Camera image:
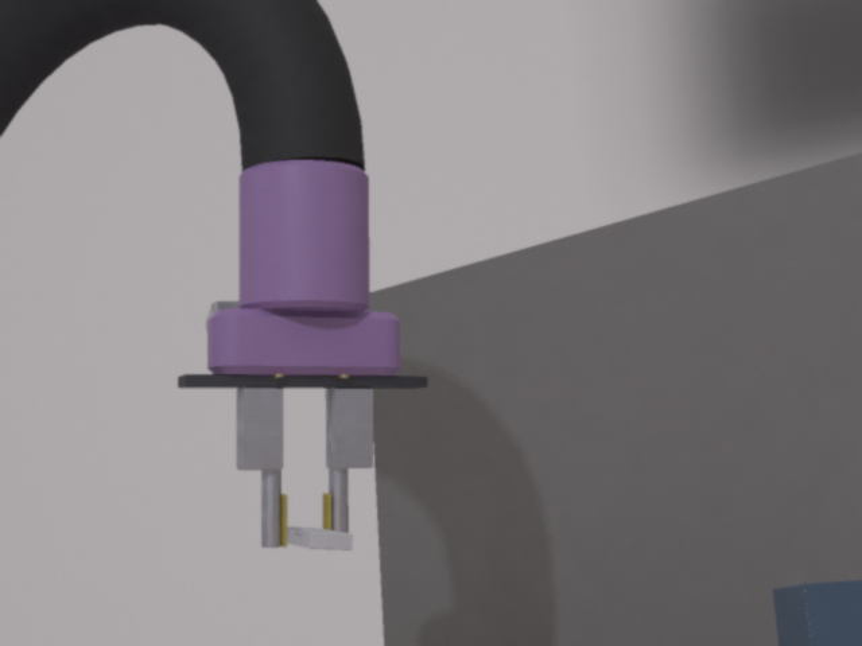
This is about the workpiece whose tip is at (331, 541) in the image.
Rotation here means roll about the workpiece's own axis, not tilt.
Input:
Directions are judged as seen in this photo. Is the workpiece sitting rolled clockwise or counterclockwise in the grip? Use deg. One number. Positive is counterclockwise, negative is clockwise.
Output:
-4

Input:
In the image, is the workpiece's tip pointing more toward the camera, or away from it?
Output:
toward

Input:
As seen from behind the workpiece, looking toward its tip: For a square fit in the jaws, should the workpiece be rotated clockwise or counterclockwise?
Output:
clockwise
